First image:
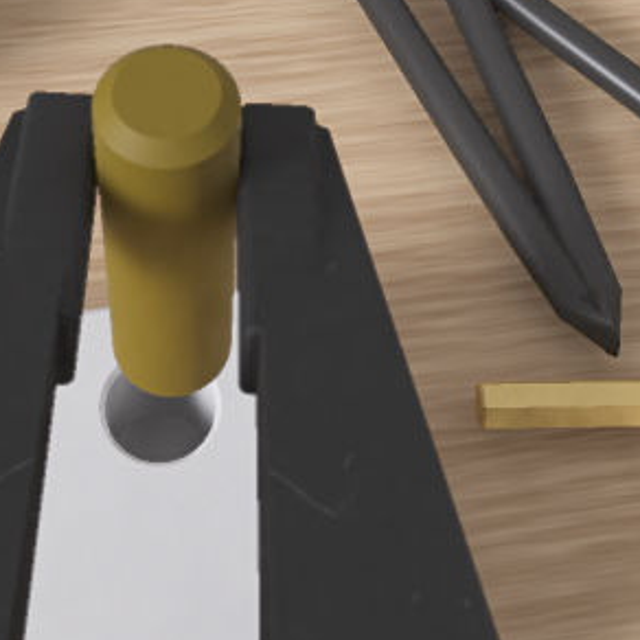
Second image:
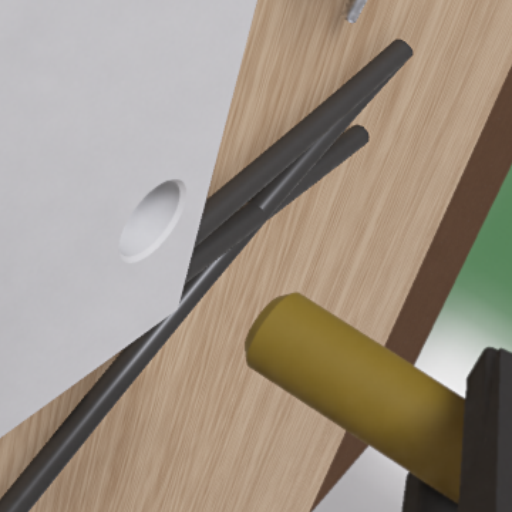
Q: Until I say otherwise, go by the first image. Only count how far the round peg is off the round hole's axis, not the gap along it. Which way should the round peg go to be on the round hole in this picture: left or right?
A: left
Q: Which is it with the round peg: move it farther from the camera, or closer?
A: Move it farther from the camera, 4.1 mm.
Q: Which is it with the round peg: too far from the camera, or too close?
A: Too close to the camera, 4.1 mm.
